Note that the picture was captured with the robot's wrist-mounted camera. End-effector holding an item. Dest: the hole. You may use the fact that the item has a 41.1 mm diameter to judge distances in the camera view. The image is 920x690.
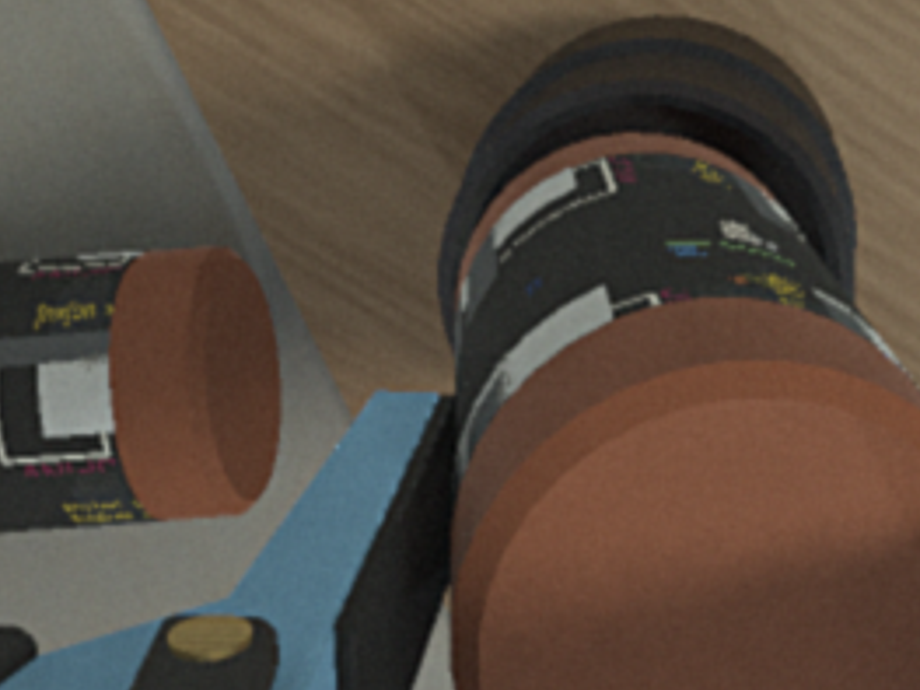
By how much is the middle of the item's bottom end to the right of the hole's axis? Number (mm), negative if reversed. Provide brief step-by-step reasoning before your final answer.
Leading end at [633, 302], hole at [646, 287]
Gap along the axis ≈ 12.9 mm
Pushed straight in, it lands at [639, 276]
Its miss has a component of 7.3 px left
Scale that way ≈ 8.0 px/mm
Offset = 7.3 / 8.0 = 0.9 mm
Answer: -0.9
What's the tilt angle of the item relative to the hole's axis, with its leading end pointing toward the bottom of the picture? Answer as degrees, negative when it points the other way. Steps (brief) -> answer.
Leading end at [633, 302]
50 mm back along its center line: [684, 457]
If it were straight, that would be at [601, 447]
The difference has a component of 12.3 px toward the bottom of the picture
At about 10.53 px/mm, that's 12.3 / 10.53 = 1.2 mm
Its rear end leans asin(1.2 / 50) = 1° that way, so its leading end points toward the top of the picture
Answer: -1
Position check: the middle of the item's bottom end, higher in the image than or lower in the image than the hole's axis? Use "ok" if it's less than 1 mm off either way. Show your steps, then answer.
Leading end at [633, 302], hole at [646, 287]
Gap along the axis ≈ 12.9 mm
Pushed straight in, it lands at [639, 276]
Its miss has a component of 11.3 px toward the top of the picture
Scale that way ≈ 7.76 px/mm
Offset = 11.3 / 7.76 = 1.5 mm
Answer: Higher
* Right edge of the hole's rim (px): [828, 287]
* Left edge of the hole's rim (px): [465, 287]
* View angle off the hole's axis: 15 degrees
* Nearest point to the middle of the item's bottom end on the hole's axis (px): [641, 314]
